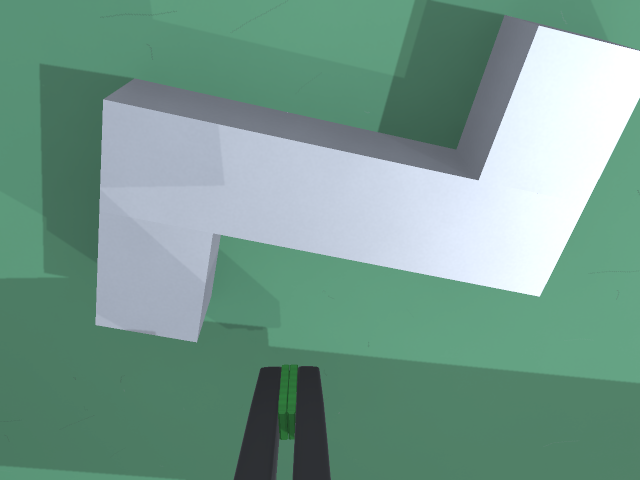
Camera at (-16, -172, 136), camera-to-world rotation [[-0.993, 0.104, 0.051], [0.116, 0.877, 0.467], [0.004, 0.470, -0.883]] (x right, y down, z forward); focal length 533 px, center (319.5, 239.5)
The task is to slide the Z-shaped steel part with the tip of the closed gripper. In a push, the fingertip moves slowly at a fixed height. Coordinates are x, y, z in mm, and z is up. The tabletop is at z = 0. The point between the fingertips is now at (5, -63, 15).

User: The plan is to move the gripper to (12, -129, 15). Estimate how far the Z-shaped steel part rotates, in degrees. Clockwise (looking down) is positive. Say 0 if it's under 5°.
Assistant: 17
